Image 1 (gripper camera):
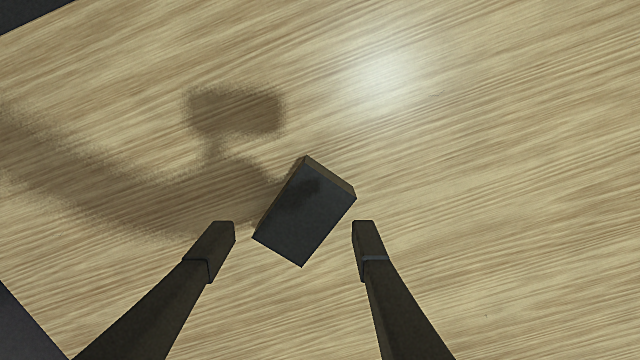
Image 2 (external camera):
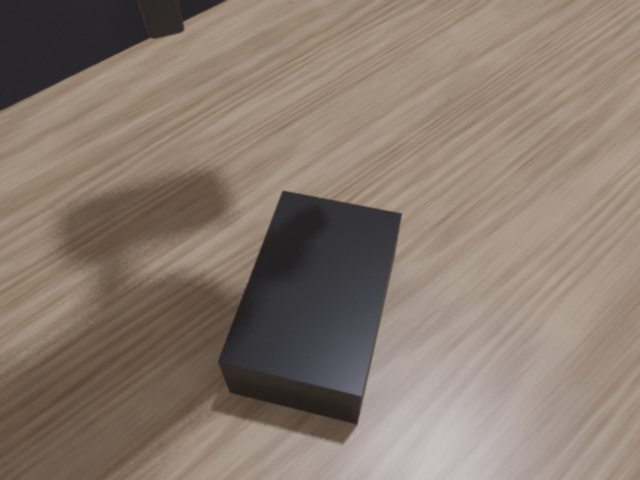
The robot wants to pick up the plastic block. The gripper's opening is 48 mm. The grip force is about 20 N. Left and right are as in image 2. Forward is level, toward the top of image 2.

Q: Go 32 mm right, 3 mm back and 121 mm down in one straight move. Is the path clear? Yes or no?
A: No
